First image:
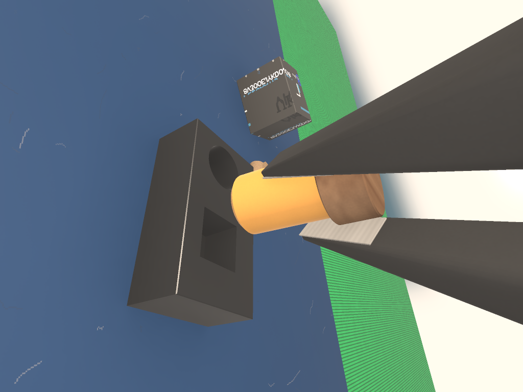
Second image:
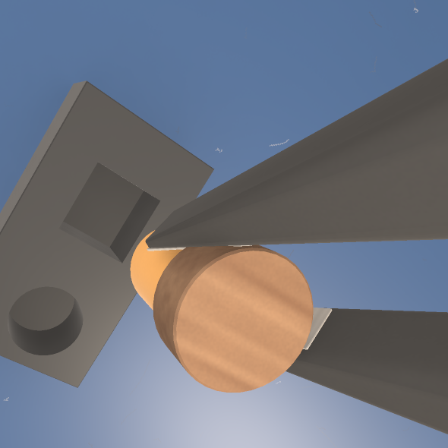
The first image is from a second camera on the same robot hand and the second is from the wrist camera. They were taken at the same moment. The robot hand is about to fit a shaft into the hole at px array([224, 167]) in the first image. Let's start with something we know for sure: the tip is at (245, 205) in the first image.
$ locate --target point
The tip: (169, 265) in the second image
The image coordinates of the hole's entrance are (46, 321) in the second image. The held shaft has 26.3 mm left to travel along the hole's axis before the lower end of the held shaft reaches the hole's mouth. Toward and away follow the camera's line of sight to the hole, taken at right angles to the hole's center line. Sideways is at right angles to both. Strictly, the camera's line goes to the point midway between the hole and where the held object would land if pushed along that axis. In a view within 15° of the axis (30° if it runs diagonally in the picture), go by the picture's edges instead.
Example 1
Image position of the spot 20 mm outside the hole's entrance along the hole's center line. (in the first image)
(254, 154)
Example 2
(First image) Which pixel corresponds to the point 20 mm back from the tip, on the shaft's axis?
(289, 193)
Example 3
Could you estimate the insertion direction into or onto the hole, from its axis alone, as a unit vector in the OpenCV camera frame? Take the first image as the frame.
[-0.83, 0.30, 0.46]
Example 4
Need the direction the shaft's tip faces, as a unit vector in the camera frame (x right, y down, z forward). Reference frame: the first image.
[-0.86, 0.23, 0.46]
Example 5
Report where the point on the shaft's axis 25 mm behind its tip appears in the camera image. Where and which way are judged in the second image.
(199, 288)
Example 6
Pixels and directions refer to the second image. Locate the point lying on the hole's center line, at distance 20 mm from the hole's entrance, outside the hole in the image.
(51, 347)
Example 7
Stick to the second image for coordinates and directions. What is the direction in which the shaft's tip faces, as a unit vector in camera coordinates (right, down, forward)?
[-0.26, -0.25, 0.93]
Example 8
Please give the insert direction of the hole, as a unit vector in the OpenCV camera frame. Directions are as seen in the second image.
[-0.27, -0.31, 0.91]
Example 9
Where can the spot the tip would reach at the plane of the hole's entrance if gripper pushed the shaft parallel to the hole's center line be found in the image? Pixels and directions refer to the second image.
(145, 243)
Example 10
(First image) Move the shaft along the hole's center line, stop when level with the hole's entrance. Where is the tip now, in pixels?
(197, 222)
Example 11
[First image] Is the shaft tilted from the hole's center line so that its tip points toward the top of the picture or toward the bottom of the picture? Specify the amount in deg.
Up, 4°
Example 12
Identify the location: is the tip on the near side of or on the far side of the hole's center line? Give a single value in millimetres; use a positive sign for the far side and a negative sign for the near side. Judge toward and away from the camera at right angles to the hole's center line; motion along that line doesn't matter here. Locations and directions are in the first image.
-38.4
